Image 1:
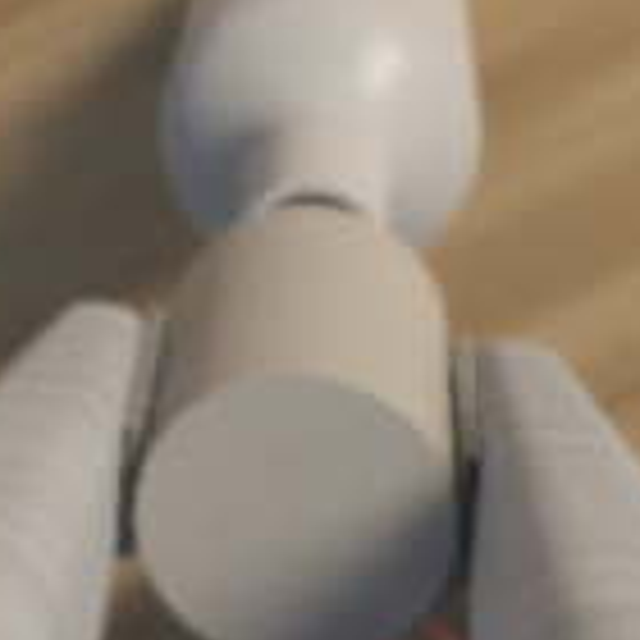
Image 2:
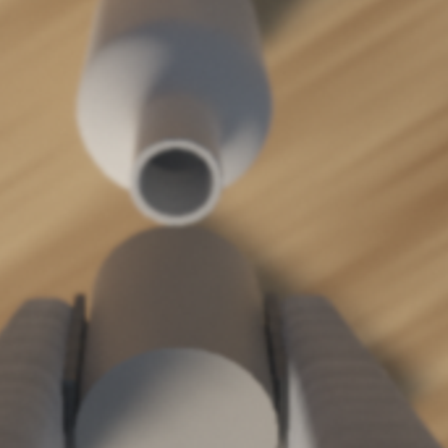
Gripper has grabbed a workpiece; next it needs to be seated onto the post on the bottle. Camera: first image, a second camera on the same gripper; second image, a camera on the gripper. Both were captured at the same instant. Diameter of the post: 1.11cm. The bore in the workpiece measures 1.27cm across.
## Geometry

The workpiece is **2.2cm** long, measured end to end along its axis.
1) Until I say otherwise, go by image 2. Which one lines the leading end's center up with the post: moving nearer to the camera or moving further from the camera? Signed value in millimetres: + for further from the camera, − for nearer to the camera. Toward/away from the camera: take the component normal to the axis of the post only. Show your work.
Image 2: leading end at [175, 299], post at [176, 182]
Image 1: leading end at [308, 330], post at [311, 251]
Let g be the gap along the axis, d the offset away from image 2's camera, and s the offset to the right in image 2
s ≈ -0.1 mm
In image 2 it looks 11.9 mm out along the axis: 0.43 g + 0.9 d = 11.9
In image 1 it looks 5.0 mm out along the axis: 0.42 g - 0.91 d - 0.01 s = 5.0
Solving: g = 19.9 mm, d = 3.7 mm
So: -3.7

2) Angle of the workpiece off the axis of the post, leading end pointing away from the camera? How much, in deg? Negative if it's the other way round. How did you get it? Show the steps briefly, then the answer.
Leading end at [175, 299]
20 mm back along its center line: [176, 420]
If it were straight, that would be at [176, 420]
The difference has a component of 0.0 px nearer to the camera
At about 9.88 px/mm, that's 0.0 / 9.88 = 0.0 mm
Its tail end leans asin(0.0 / 20) = 0° that way
So: 0

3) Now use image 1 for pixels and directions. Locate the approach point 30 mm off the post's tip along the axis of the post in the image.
[296, 466]

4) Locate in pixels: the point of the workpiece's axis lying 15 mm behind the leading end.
[300, 451]

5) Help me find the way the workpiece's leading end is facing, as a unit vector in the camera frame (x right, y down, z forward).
[0.07, -0.21, 0.98]

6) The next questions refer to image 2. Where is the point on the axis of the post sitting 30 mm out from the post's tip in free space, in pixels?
[177, 321]

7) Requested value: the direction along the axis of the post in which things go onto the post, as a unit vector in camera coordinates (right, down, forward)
[-0.02, -0.26, 0.97]

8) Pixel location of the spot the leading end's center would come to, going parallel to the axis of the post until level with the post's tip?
[175, 211]

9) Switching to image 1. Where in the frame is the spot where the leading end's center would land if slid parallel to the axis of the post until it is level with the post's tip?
[317, 204]
